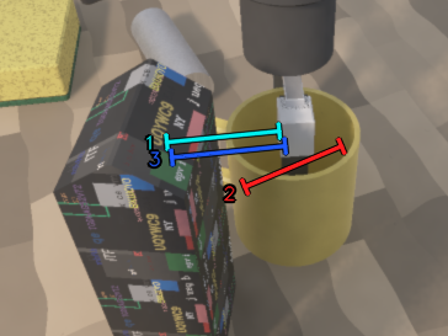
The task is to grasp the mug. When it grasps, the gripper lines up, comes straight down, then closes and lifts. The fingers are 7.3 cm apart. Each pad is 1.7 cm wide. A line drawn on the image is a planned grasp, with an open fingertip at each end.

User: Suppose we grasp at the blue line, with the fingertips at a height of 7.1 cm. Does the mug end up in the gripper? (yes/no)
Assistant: yes
